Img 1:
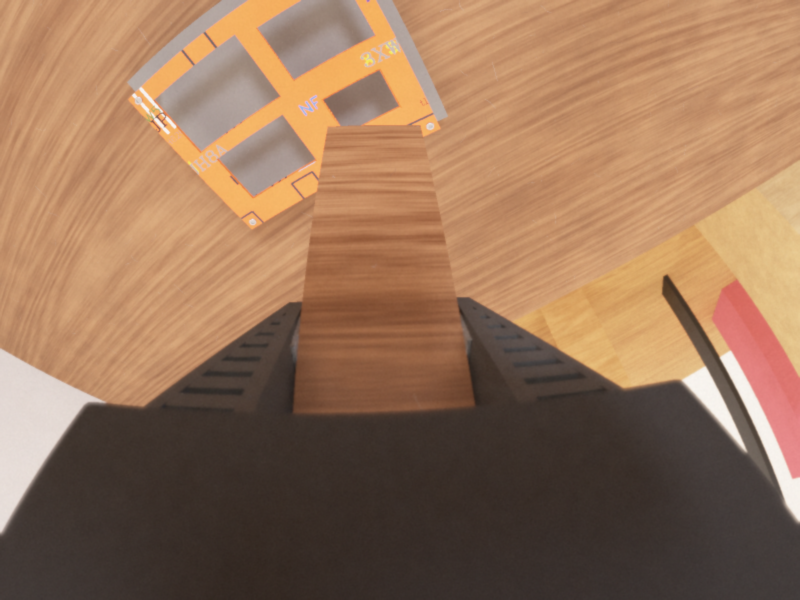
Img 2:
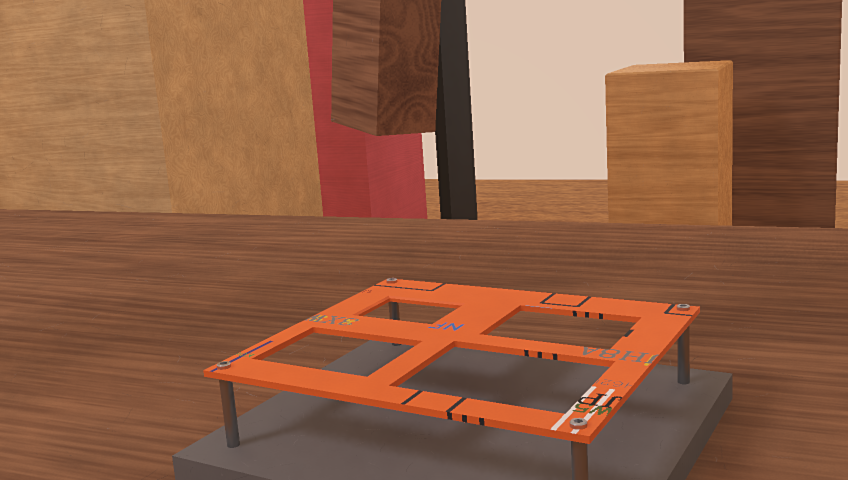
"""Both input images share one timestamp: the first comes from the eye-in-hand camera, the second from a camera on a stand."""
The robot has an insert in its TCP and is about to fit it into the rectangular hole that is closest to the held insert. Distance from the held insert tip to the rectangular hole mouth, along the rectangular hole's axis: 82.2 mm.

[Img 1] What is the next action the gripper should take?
Swing the insert's back end 7 degrees to the right and 2 degrees nearer to the camera, pivoting on its tip. Turn it 27 degrees anticlockwise, as seen from its back end. Move the insert 8.1 mm further from the camera. Then push it straight in.
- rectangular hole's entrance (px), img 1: x=361, y=103
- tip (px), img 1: x=374, y=153
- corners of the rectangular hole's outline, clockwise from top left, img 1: x=322, y=100, x=379, y=70, x=400, y=107, x=345, y=135
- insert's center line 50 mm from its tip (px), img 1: x=376, y=232
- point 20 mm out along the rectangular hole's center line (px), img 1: x=365, y=115
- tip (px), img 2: x=382, y=126
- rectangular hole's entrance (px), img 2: x=409, y=309
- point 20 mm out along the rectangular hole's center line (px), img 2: x=405, y=265
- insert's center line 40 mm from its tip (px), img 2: x=385, y=28
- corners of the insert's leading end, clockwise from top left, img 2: x=331, y=121, x=387, y=118, x=435, y=132, x=376, y=136
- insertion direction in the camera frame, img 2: [0.07, 0.97, 0.22]
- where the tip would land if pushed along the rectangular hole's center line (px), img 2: x=396, y=314
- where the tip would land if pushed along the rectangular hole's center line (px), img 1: x=358, y=92
